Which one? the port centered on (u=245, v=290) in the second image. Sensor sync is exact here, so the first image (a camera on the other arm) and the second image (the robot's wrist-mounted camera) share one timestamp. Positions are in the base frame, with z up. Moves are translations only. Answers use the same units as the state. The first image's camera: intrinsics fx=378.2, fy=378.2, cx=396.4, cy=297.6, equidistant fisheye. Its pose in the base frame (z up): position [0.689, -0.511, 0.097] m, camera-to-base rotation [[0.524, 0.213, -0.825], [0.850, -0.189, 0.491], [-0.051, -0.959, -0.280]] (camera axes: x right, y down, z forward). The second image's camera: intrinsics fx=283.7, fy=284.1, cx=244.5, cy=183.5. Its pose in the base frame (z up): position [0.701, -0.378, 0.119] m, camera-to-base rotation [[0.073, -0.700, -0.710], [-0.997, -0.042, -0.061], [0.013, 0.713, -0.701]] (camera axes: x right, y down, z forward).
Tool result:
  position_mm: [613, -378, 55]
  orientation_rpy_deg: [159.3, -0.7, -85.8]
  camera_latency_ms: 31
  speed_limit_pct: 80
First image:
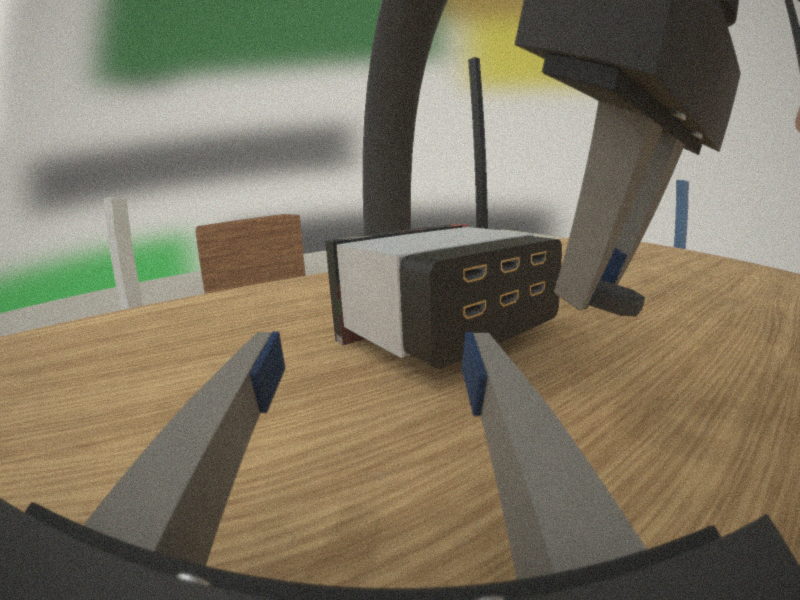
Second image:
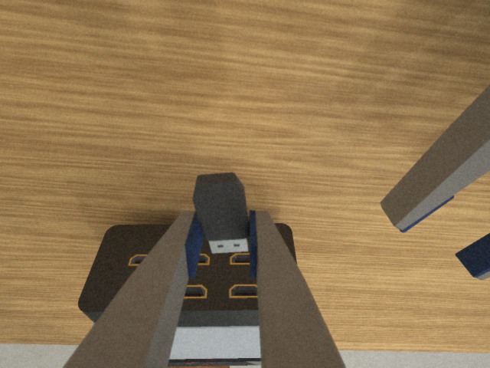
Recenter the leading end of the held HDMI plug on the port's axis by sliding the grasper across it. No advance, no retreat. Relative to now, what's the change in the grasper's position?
[0, -6, -2]
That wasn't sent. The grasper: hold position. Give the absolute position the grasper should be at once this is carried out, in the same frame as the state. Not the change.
[613, -378, 55]
